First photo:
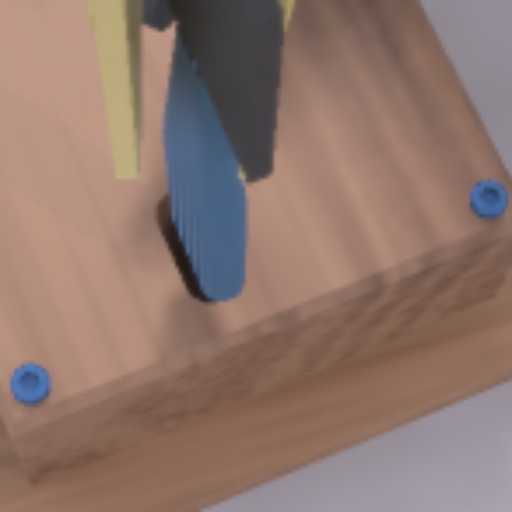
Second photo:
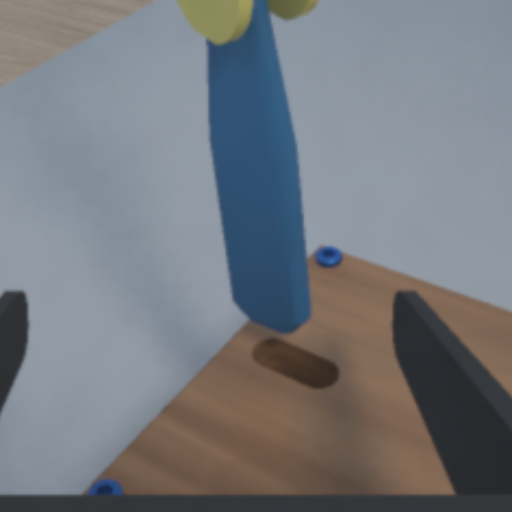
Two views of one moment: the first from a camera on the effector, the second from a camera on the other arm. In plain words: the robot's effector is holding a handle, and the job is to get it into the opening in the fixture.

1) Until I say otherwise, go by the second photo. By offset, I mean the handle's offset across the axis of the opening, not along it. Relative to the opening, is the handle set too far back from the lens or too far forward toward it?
Too far back from the lens, 2.7 mm.
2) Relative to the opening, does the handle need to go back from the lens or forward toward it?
Forward toward the lens, 2.7 mm.
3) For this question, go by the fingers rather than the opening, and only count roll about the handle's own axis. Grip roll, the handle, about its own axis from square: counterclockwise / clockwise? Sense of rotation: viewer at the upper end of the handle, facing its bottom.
Counterclockwise
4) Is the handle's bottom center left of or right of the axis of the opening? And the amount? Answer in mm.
Left, 3.4 mm
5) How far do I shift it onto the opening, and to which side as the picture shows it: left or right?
3.4 mm to the right
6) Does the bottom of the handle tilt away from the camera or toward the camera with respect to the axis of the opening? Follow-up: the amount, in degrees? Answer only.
Toward, 4°
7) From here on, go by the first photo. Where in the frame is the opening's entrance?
(196, 245)
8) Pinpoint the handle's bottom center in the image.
(208, 252)
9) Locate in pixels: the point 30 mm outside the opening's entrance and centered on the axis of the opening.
(197, 167)
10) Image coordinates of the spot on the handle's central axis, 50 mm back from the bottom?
(203, 136)
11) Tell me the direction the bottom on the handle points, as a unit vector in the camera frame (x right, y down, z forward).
[0.02, 0.21, 0.98]
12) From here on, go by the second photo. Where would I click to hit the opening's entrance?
(294, 362)
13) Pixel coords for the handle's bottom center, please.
(273, 322)
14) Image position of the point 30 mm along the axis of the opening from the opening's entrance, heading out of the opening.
(285, 239)
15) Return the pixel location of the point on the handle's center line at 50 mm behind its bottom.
(244, 79)
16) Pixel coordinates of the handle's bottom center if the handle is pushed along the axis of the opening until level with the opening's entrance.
(276, 354)
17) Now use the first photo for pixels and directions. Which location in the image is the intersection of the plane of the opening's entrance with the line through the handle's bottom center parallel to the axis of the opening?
(207, 271)
